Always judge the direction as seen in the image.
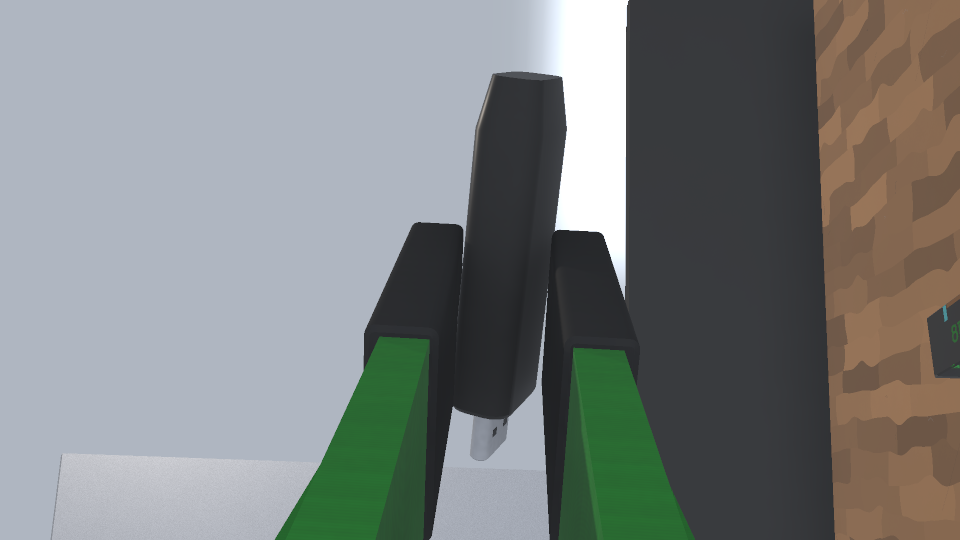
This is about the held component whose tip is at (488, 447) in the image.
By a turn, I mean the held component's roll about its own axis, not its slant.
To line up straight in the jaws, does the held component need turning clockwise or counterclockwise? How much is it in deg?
counterclockwise, 20 degrees
